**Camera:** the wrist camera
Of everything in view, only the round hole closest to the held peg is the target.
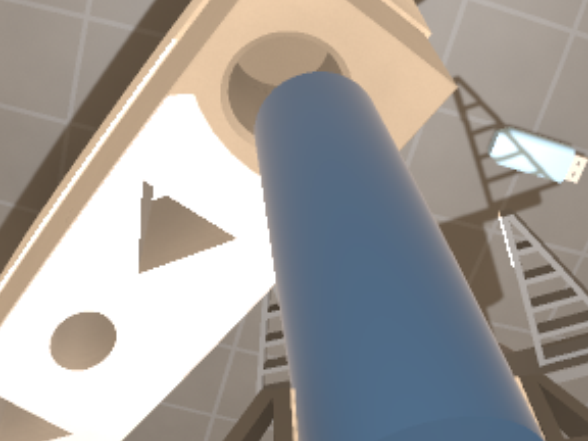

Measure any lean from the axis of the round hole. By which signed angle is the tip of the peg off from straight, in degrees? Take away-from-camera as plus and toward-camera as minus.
+2°

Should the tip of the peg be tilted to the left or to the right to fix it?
The tip should be tilted to the right.

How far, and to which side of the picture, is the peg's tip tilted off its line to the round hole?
3° to the left

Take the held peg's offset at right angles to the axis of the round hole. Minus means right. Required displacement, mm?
6.1 mm

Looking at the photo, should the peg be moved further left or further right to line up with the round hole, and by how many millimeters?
Further left, 6.1 mm

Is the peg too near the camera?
No
